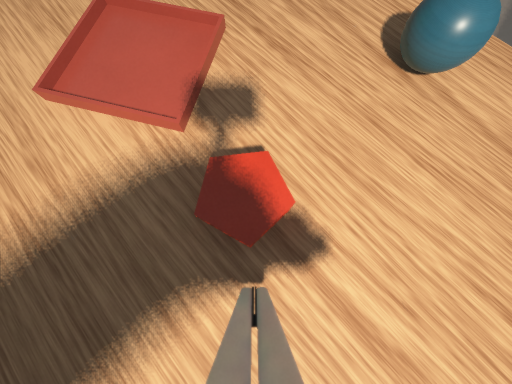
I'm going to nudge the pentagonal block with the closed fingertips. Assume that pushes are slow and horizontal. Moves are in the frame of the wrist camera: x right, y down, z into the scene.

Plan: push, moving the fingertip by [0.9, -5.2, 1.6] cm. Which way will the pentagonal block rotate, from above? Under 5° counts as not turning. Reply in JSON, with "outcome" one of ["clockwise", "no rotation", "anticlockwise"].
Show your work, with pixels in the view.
The push goes from [254, 292] to [266, 213].
In the view, it goes mostly up.
The center of mass is at [244, 197].
The push's line passes right of the center of mass.
Pushing up, right of the center of mass, turns it counterclockwise.
Answer: {"outcome": "anticlockwise"}
